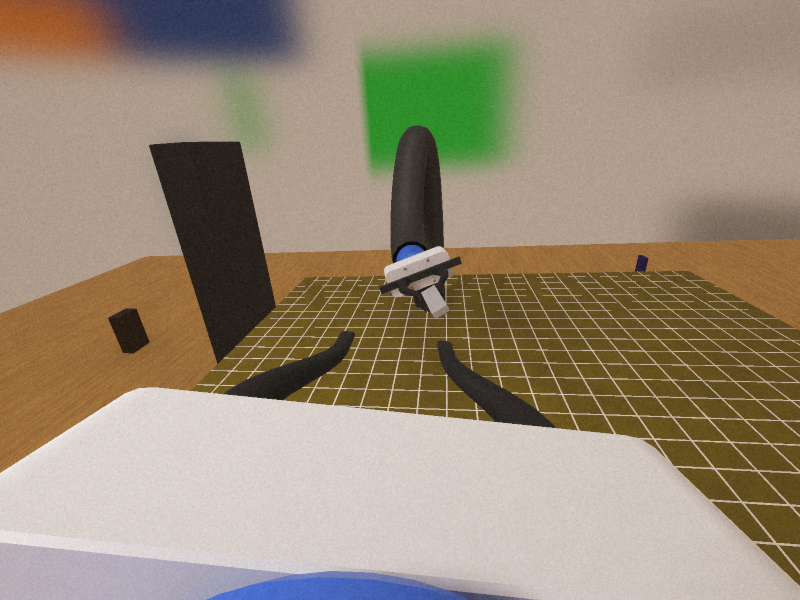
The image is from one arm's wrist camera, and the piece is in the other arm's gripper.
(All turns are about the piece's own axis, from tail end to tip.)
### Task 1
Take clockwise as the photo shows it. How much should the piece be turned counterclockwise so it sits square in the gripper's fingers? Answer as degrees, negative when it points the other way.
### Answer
-10

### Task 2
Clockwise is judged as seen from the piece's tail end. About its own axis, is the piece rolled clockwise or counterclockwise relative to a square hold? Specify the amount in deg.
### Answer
Clockwise, 10°
